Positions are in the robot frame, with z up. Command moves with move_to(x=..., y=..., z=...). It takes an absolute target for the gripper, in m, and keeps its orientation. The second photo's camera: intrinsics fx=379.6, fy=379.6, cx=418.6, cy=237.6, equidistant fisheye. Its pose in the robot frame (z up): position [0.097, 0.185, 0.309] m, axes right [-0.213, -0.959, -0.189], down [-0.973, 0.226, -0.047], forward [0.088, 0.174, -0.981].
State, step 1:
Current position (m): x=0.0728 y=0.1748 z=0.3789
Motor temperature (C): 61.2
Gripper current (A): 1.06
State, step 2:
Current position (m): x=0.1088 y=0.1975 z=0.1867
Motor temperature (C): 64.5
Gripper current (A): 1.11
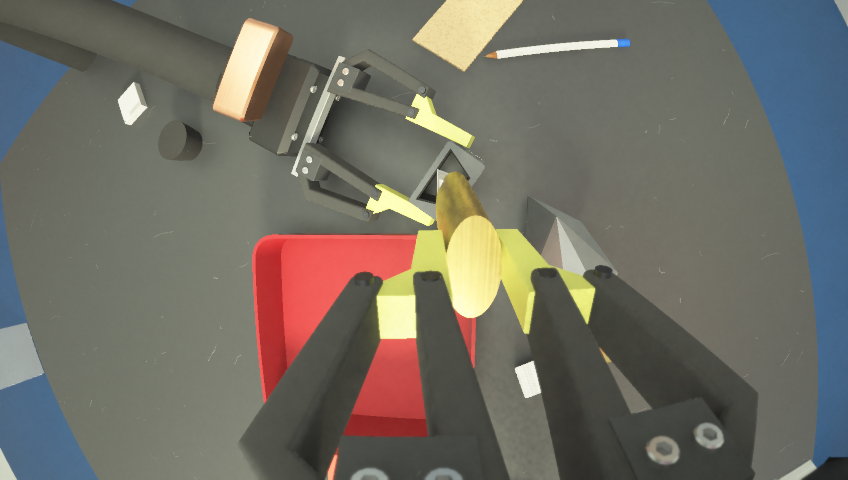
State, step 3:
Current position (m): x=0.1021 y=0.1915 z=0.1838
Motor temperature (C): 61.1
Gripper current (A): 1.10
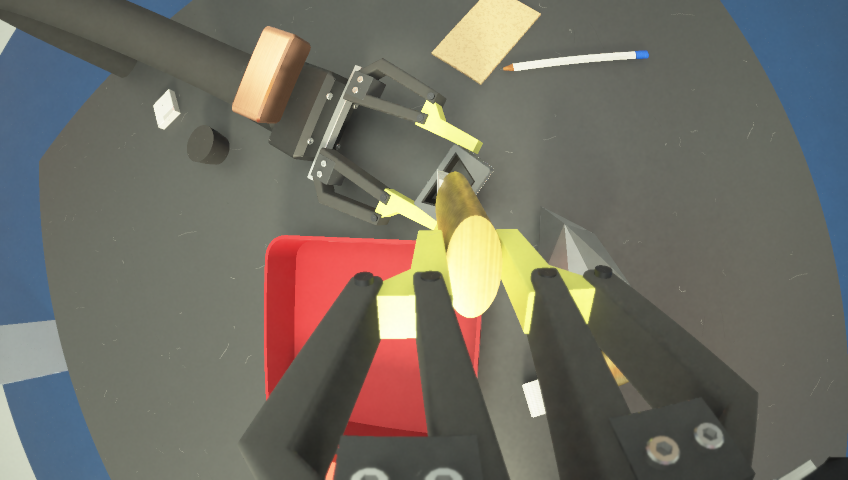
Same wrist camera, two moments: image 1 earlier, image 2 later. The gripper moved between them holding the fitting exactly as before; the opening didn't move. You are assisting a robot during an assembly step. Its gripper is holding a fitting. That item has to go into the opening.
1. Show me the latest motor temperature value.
61.1 C
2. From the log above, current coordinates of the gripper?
x=0.1021 y=0.1915 z=0.1838
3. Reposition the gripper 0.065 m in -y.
move_to(x=0.1021, y=0.1265, z=0.1838)
